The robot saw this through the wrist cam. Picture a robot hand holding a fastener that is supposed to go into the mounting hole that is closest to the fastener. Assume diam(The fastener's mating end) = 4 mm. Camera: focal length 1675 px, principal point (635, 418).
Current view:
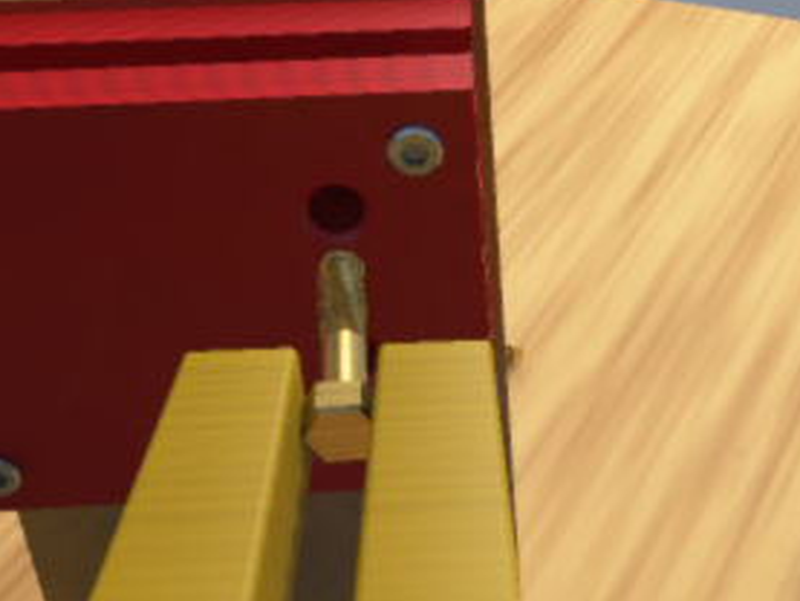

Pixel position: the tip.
(341, 266)
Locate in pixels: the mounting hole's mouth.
(335, 213)
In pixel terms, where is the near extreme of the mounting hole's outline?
(337, 189)
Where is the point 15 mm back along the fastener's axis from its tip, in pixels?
(342, 384)
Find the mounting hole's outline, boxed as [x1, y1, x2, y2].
[306, 189, 364, 238]
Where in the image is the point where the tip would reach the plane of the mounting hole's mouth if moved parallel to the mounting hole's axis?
(345, 215)
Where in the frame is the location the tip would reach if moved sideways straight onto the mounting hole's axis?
(330, 265)
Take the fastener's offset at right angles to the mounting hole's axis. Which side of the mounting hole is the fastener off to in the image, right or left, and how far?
Right, 1 mm
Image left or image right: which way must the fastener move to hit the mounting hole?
Image left
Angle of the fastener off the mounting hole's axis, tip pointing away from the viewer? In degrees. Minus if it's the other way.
-6
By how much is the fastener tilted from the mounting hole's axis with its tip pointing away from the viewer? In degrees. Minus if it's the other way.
-6
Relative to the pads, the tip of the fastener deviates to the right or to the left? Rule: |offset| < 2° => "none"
left
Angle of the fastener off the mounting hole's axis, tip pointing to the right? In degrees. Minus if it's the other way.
-4
